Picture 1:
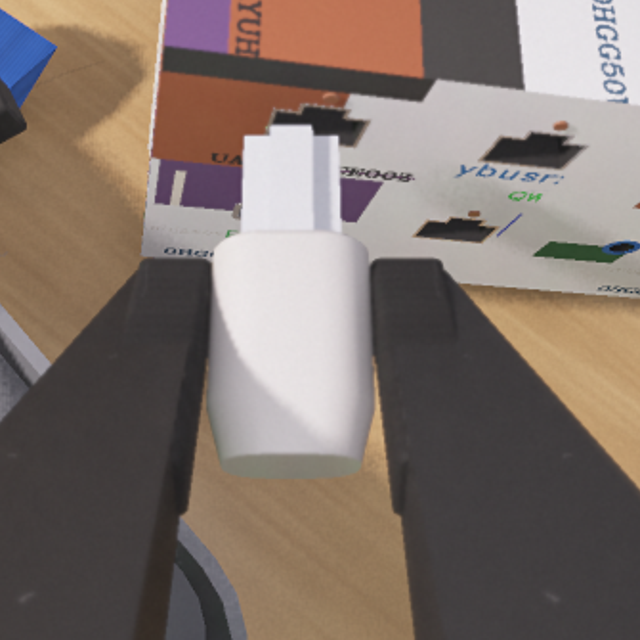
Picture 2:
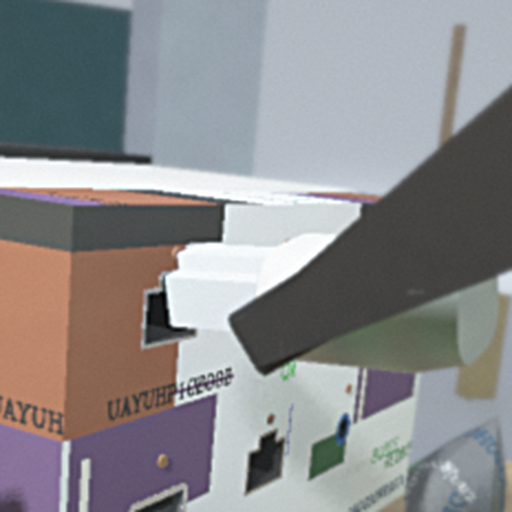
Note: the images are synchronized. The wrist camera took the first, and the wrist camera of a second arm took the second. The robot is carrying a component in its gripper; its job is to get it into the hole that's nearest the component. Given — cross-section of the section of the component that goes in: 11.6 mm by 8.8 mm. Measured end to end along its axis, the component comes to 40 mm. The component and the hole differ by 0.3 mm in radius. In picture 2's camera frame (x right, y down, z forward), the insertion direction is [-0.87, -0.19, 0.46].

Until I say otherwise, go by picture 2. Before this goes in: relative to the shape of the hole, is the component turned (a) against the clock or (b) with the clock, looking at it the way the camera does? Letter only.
a

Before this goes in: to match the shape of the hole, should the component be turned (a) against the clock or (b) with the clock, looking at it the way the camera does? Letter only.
b
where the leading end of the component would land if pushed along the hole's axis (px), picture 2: (155, 282)
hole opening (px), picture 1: (316, 129)
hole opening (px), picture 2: (172, 314)
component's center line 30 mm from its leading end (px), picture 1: (290, 377)
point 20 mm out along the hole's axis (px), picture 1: (314, 268)
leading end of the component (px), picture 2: (192, 289)

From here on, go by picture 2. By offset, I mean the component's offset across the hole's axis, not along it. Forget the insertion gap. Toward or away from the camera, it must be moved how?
Away from the camera
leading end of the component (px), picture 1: (291, 149)

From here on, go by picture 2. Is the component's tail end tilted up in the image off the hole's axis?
yes

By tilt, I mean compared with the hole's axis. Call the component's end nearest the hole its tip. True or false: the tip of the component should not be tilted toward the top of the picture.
False
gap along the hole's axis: 6.1 mm
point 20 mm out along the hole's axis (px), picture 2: (294, 340)
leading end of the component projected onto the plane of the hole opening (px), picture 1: (292, 107)
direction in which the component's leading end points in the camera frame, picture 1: [0.00, -0.87, 0.49]
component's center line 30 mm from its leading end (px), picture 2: (400, 303)

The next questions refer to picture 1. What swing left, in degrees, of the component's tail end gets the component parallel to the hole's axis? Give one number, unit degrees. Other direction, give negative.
1

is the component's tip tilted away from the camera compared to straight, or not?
yes

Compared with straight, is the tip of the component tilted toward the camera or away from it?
The tip is tilted 6° away from the camera.
